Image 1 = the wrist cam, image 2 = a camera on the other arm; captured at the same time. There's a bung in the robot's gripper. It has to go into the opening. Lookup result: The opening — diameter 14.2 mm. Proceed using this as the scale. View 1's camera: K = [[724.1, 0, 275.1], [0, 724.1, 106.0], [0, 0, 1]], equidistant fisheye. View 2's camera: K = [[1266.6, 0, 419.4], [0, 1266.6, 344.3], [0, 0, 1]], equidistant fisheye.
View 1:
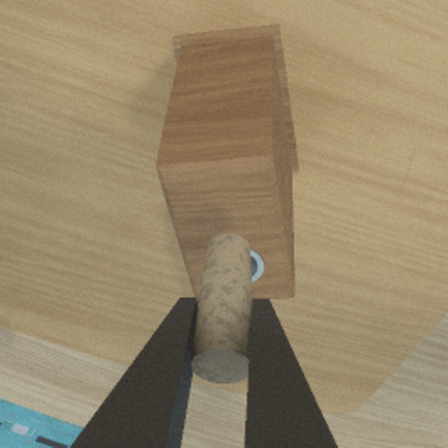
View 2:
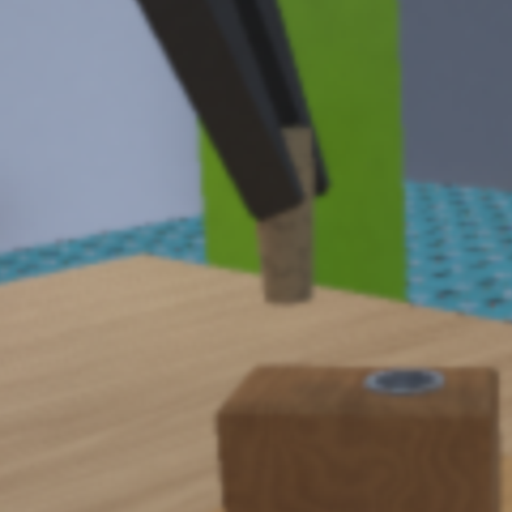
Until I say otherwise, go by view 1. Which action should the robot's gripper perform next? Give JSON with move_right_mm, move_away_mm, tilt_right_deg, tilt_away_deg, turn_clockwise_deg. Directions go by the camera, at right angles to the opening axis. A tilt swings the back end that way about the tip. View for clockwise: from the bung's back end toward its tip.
{"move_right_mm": 2.1, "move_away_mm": 27.0, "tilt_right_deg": 0, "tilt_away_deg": 0, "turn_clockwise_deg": 0}
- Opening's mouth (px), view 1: (235, 266)
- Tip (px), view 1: (229, 248)
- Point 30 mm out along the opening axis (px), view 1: (231, 342)
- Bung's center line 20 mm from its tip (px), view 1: (225, 305)
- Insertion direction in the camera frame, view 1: [0.00, -0.57, 0.82]
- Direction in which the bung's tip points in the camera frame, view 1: [0.00, -0.57, 0.82]
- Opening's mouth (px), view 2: (404, 379)
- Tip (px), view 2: (289, 299)
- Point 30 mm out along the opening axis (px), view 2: (400, 250)
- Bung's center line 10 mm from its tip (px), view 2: (286, 256)
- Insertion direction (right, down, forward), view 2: [0.03, 0.96, 0.26]
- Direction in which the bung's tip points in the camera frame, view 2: [0.03, 0.96, 0.26]
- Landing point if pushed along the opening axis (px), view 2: (293, 375)
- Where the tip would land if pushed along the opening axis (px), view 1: (232, 202)
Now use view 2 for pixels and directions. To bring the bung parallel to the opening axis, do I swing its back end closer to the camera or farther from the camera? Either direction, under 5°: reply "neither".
neither
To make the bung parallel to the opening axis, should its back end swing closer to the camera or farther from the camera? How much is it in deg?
0°
